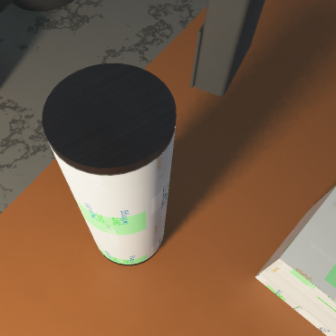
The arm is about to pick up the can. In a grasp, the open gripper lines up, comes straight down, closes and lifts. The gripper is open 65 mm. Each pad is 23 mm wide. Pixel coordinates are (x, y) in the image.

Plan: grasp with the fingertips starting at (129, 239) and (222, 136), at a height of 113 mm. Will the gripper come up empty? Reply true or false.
true
